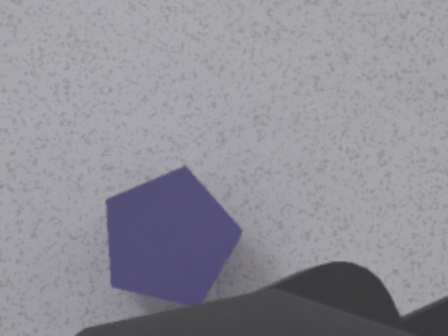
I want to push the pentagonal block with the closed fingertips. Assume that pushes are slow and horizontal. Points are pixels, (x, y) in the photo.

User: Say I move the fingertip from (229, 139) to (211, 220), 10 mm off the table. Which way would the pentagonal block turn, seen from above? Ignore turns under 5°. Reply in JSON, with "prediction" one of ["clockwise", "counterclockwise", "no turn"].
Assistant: {"prediction": "clockwise"}
